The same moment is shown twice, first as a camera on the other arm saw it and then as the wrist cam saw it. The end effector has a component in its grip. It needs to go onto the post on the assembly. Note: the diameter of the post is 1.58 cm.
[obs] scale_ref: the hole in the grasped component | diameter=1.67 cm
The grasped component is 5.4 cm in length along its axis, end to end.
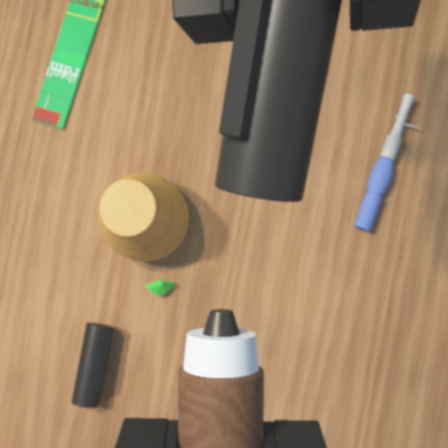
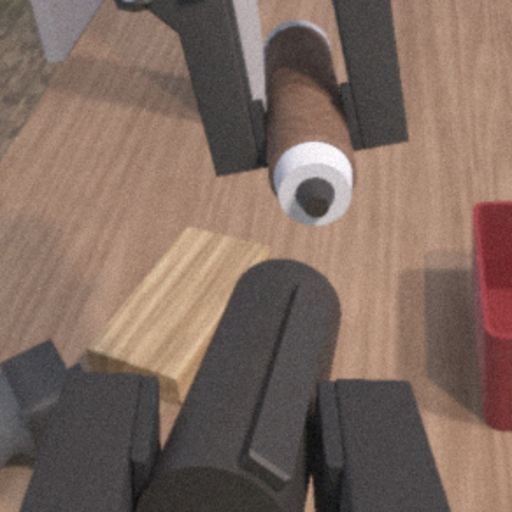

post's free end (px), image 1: (221, 310)
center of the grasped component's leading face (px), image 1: (258, 193)
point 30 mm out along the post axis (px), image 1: (222, 165)
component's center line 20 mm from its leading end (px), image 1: (275, 96)
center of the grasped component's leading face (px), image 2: (285, 308)
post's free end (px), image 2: (316, 207)
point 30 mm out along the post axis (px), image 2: (329, 305)
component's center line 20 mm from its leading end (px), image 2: (265, 373)
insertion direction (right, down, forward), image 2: [0.04, -0.41, 0.91]
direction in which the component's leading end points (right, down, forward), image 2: [0.23, -0.26, 0.94]
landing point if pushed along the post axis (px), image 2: (281, 228)
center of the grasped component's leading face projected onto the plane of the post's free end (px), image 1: (257, 308)
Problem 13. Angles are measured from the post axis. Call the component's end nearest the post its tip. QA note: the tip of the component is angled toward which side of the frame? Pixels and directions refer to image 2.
Right
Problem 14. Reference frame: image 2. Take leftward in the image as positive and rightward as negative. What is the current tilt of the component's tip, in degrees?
-10°
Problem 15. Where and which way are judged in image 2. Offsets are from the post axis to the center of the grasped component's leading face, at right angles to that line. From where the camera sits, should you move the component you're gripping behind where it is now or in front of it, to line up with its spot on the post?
In front
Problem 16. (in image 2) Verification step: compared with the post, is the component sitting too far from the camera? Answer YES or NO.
YES
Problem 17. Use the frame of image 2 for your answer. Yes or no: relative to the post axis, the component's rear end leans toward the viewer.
yes
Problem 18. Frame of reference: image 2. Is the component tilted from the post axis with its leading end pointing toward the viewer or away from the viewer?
away
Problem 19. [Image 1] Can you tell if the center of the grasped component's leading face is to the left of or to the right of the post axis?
right
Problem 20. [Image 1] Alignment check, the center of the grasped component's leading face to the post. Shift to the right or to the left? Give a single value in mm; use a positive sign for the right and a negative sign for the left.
-7.5
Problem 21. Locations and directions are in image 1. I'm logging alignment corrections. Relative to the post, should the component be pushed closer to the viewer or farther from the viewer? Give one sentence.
It should be pushed closer to the viewer.
